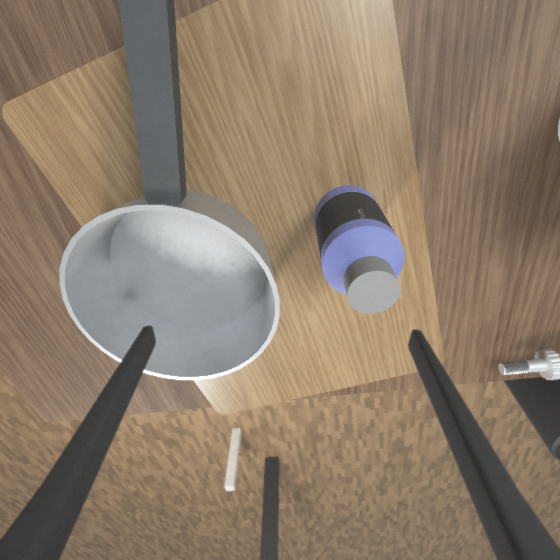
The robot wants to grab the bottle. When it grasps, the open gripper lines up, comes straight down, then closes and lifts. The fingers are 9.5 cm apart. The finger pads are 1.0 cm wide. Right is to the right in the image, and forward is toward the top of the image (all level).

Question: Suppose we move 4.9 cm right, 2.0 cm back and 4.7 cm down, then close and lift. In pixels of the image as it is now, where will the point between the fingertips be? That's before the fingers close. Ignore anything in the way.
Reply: (378, 302)

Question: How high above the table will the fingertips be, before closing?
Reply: 11.1 cm

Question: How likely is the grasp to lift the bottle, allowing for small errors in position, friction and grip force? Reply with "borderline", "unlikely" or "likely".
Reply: unlikely

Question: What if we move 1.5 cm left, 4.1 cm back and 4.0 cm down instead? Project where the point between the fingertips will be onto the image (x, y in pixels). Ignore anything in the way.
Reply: (253, 342)

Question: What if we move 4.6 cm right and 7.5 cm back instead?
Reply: (375, 451)

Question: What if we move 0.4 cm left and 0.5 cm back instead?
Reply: (270, 345)

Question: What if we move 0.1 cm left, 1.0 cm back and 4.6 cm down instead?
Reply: (280, 287)

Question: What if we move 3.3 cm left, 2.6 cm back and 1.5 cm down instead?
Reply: (209, 355)

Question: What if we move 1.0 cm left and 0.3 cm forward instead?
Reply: (254, 329)

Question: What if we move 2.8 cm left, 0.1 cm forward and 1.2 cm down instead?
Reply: (213, 313)

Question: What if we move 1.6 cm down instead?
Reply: (282, 309)
